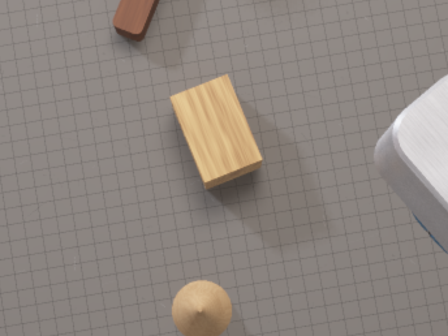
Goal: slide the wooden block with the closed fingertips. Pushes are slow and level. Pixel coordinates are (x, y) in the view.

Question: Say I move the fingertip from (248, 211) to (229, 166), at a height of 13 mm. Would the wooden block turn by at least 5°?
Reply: No

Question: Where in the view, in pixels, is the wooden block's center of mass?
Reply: (216, 133)

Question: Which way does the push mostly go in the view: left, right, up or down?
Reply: up
